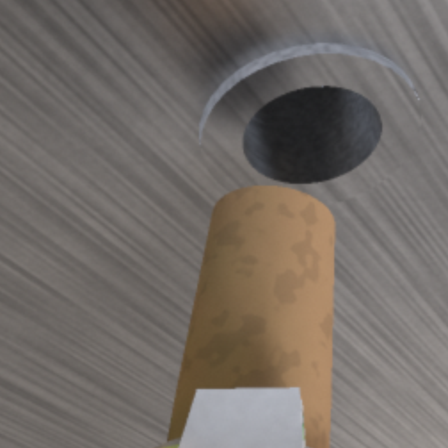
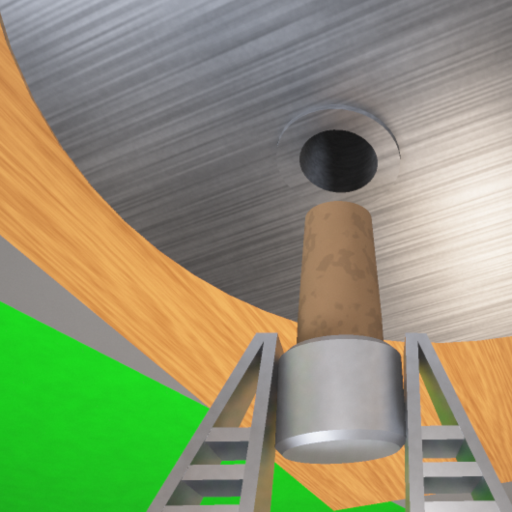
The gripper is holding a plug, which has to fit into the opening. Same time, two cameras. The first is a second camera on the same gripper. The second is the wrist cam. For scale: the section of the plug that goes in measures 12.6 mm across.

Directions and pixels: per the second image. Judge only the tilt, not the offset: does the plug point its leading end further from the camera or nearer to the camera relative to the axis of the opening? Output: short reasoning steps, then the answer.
If it were straight, the plug would be seen about 43° from end-on
It's seen about 57° from end-on
Its rear end leans 57 - 43 = 14° further from the camera, so its leading end points nearer to the camera
Final answer: Nearer

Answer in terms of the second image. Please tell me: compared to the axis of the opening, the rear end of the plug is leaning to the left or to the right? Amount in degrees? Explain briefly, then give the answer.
Leading end at [338, 220]
30 mm back along its center line: [341, 398]
If it were straight, that would be at [326, 376]
The difference has a component of 17.8 px to the right
At about 7.43 px/mm, that's 17.8 / 7.43 = 2.4 mm
Its rear end leans asin(2.4 / 30) = 5° that way, so its leading end points to the left
Final answer: Right, 5°

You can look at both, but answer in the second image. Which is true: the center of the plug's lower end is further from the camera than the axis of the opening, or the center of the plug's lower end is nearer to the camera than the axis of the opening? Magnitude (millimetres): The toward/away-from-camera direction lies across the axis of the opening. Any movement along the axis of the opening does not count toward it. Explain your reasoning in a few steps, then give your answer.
The second image: leading end at [338, 220], opening at [338, 162]
The first image: leading end at [273, 221], opening at [313, 137]
Let g be the gap along the axis, d the offset away from the second image's camera, and s the offset to the right in the second image
s ≈ 0.8 mm
In the second image it looks 9.4 mm out along the axis: 0.6 g + 0.8 d - 0.01 s = 9.4
In the first image it looks 6.5 mm out along the axis: 0.75 g - 0.14 d + 0.65 s = 6.5
Solving: g = 8.9 mm, d = 5.1 mm
Final answer: Further, 5.1 mm
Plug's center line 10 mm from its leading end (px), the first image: [262, 319]
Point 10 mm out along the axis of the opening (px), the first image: [331, 220]
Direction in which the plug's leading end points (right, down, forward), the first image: [0.04, -0.86, 0.51]
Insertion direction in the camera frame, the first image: [-0.21, -0.82, 0.54]
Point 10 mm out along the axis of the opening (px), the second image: [335, 200]
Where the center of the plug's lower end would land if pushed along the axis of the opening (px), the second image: [341, 185]
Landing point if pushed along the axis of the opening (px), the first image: [259, 147]

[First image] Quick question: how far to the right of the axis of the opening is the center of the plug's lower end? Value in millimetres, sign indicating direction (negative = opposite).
-5.1
